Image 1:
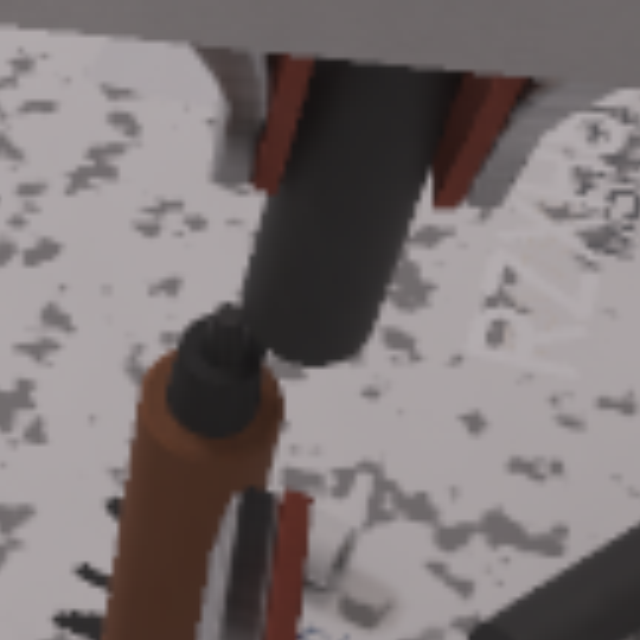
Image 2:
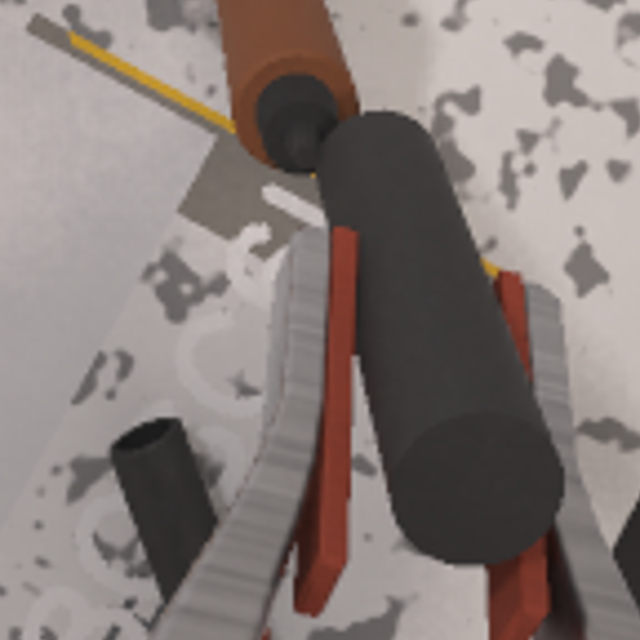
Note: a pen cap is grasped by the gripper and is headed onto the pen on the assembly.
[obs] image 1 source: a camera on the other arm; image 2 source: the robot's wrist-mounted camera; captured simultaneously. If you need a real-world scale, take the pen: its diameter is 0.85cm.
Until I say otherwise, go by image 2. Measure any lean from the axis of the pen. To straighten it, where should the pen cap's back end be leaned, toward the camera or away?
It should be leaned toward the camera.
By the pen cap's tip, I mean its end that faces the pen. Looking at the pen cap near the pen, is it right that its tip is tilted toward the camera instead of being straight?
Yes
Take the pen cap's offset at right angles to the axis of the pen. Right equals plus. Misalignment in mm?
6.2 mm
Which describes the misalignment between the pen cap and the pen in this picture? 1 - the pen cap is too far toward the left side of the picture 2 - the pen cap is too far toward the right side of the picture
2
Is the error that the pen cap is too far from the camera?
Yes
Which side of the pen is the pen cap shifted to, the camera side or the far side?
The far side, 2.7 mm.
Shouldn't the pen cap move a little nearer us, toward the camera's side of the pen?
Yes
